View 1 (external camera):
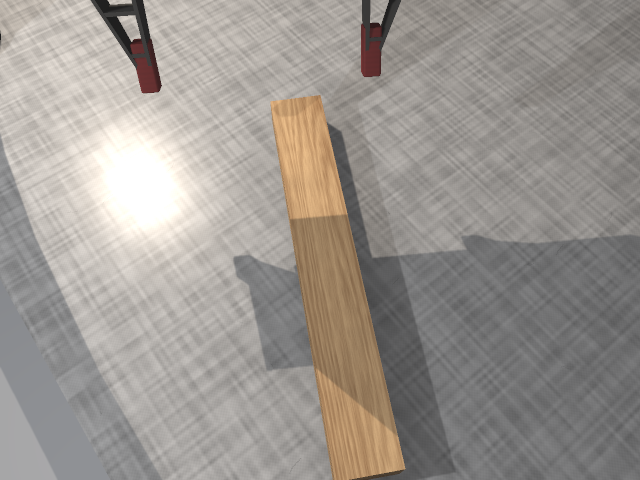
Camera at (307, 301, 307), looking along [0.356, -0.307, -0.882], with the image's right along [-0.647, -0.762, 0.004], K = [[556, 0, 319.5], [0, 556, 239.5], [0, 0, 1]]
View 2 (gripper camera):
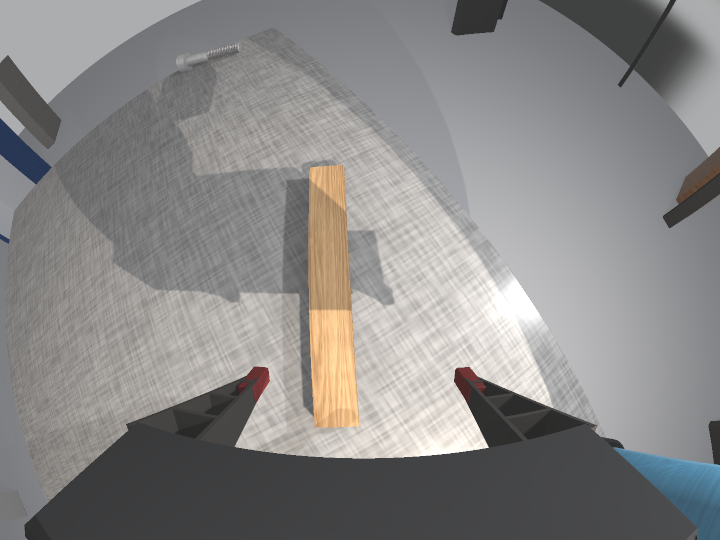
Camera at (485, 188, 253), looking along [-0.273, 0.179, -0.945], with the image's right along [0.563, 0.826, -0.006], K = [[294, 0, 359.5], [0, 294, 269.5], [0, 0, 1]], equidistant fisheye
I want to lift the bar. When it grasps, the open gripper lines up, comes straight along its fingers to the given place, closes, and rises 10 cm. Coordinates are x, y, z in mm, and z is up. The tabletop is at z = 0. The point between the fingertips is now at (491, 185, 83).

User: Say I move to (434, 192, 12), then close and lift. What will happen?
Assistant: It's held firmly, and lifts cleanly.
